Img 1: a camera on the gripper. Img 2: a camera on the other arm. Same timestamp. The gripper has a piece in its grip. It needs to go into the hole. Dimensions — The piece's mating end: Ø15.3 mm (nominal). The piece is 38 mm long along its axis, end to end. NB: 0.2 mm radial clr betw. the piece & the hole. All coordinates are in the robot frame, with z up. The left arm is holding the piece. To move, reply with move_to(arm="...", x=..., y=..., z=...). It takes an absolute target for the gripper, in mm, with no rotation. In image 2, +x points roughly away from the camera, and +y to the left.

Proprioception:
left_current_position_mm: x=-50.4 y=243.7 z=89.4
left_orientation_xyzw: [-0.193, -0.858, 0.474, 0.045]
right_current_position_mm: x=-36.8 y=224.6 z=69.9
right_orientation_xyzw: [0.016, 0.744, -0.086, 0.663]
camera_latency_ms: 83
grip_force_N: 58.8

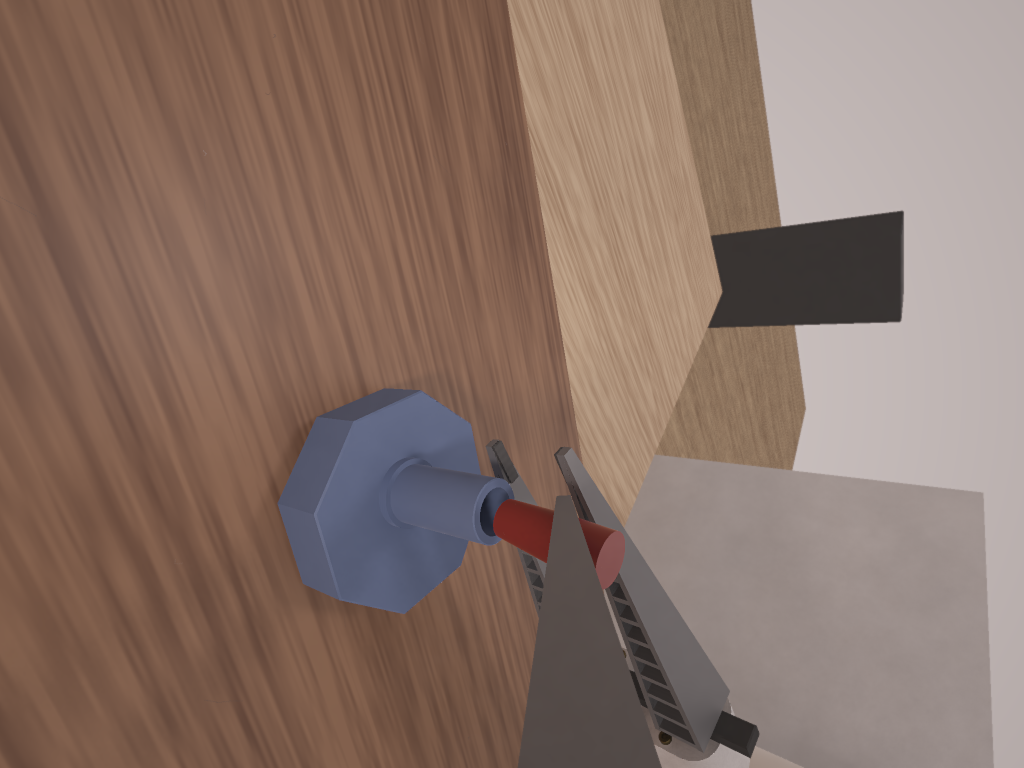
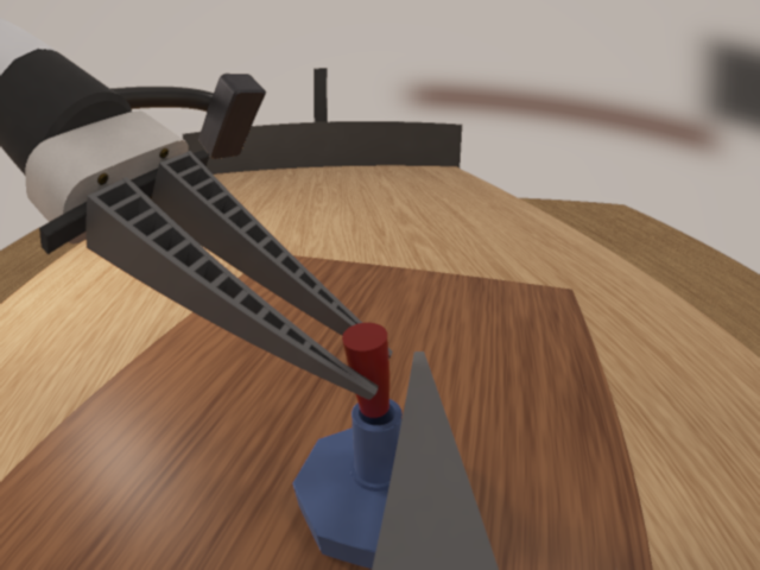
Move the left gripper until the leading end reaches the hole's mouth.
move_to(arm="left", x=-49.7, y=242.7, z=84.8)

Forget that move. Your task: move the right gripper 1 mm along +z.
move_to(arm="right", x=-36.8, y=224.6, z=70.9)
